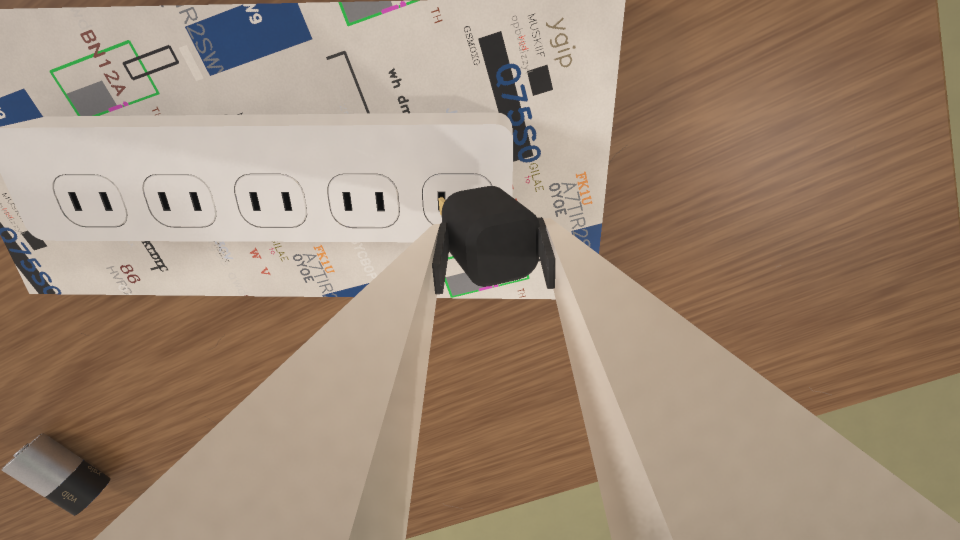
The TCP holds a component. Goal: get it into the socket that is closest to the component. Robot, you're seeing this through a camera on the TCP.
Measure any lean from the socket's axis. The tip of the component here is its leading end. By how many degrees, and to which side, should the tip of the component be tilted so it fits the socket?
23° to the right
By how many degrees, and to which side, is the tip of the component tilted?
23° to the left
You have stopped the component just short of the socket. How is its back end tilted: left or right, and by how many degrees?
Right, 23°
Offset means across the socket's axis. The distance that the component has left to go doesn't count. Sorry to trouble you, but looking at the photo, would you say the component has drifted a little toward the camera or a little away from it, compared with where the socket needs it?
toward
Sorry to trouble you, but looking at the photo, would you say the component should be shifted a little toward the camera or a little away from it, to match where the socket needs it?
away
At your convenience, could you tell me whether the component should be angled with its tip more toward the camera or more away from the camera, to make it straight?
Toward
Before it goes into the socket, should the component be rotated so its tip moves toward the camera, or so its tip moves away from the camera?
It should be rotated so its tip moves toward the camera.
